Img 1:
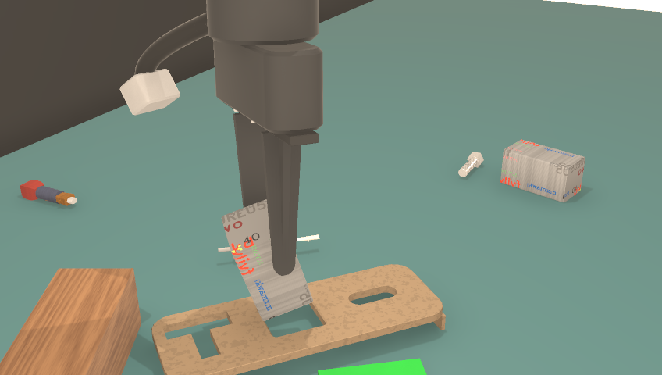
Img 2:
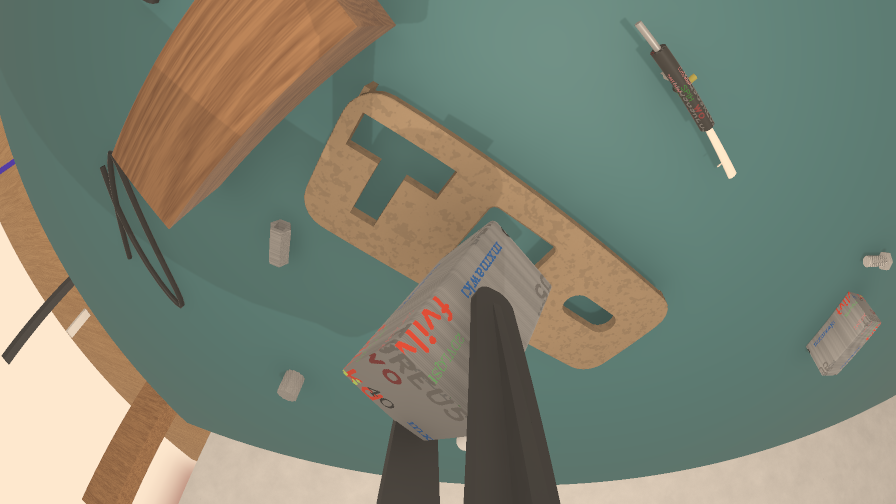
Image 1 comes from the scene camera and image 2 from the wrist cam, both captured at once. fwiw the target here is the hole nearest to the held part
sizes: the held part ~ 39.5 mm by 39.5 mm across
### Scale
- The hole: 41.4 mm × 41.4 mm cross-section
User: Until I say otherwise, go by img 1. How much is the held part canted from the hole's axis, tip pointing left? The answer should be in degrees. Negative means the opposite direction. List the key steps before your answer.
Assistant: Tip at (281, 292)
50 mm back along its center line: (263, 247)
If it were straight, that would be at (279, 233)
The difference has a component of 16.3 px left
At about 1.42 px/mm, that's 16.3 / 1.42 = 11.5 mm
Its rear end leans asin(11.5 / 50) = 13° that way, so its tip points right
=> -13
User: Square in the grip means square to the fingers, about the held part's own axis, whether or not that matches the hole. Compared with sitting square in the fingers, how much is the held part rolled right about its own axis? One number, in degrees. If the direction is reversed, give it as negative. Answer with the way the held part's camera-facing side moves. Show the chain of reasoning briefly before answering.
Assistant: Across its tip, its midline runs from (256, 302) to (306, 283)
Square in the fingers, that would run from (258, 306) to (304, 279)
So it's rolled about 14° left
=> -14
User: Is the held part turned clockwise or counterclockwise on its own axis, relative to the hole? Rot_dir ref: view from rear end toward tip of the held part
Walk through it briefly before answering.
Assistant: Across its tip, its midline runs from (256, 302) to (306, 283)
Matched to the hole, that would run from (257, 304) to (305, 280)
So it's rolled about 7° clockwise
=> clockwise
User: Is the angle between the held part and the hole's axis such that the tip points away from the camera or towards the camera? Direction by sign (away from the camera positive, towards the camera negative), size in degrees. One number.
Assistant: 16
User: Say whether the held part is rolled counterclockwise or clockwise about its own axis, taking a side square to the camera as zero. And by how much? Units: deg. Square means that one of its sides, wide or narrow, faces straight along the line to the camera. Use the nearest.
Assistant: clockwise, 2°
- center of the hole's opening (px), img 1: (291, 315)
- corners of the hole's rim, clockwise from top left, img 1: (256, 306), (307, 294), (327, 323), (274, 337)
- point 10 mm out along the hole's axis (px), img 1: (290, 304)
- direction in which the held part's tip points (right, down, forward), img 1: [0.21, 0.72, 0.66]
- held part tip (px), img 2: (493, 273)
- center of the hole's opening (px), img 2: (500, 256)
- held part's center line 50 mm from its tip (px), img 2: (442, 351)
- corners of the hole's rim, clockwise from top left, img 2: (493, 205), (558, 251), (506, 299), (444, 262)
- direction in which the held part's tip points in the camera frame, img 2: [0.45, -0.51, 0.73]
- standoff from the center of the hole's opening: 20.4 mm
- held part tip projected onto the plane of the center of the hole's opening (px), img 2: (493, 248)
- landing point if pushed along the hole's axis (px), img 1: (282, 315)
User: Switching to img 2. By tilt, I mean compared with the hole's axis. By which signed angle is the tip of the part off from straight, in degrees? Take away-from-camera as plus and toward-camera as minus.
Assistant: +3°
